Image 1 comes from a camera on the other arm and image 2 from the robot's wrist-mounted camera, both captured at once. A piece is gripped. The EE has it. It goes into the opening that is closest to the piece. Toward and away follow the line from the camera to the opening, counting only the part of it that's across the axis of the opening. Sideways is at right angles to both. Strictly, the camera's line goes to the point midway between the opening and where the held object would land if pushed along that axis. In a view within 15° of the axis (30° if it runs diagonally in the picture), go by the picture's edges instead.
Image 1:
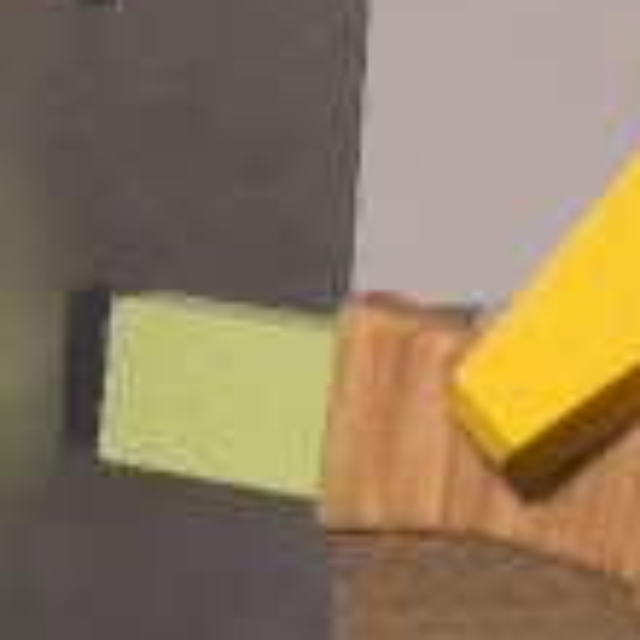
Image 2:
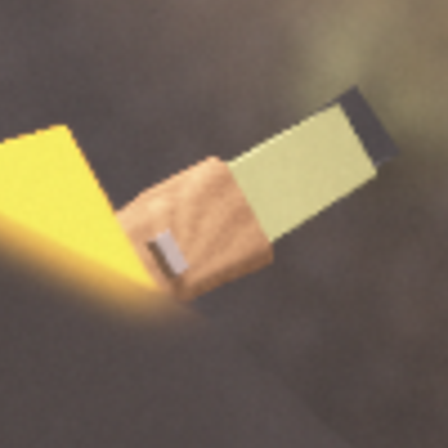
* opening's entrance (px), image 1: [86, 368]
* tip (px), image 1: [127, 373]
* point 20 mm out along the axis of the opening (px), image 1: [345, 400]
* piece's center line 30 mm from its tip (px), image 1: [516, 439]
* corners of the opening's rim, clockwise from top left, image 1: [67, 294], [111, 279], [105, 438], [61, 460]
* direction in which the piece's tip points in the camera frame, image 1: [-0.95, -0.17, 0.27]
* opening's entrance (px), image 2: [344, 140]
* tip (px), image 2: [325, 153]
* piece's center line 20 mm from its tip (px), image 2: [184, 238]
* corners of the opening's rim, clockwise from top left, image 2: [291, 128], [355, 84], [401, 152], [334, 192]
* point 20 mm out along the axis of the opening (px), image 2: [217, 230]
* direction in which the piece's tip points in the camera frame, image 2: [0.76, -0.33, 0.57]
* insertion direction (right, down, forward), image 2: [0.71, -0.36, 0.60]
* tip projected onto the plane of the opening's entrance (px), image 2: [344, 140]
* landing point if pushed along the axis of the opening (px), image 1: [86, 368]
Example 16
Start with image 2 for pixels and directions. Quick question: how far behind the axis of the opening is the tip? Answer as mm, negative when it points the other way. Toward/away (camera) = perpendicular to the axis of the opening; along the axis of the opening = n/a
0.0
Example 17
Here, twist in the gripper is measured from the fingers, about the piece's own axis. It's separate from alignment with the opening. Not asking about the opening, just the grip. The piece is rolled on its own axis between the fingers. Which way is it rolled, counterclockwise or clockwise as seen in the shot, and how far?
Counterclockwise, 24°
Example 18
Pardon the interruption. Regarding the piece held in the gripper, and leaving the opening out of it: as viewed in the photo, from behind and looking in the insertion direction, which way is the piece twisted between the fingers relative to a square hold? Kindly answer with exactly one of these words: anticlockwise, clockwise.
anticlockwise
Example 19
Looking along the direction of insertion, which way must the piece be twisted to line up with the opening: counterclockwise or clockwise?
counterclockwise
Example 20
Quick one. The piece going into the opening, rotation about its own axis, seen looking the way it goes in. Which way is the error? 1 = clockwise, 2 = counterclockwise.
1
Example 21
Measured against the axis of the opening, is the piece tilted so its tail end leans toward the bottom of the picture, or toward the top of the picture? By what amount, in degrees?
up, 3°
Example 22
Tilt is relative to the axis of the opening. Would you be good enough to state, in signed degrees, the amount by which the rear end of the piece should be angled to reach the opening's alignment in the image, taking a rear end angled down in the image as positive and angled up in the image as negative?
+3°
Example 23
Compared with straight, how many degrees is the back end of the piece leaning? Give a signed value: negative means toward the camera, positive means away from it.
+2°
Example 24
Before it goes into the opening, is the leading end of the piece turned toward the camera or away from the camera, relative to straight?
toward
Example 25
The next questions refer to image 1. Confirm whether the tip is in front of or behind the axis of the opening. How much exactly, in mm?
0.0 mm
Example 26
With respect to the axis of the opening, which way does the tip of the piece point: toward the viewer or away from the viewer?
away
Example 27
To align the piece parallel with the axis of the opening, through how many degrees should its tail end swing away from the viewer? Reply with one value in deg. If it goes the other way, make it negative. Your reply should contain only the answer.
3
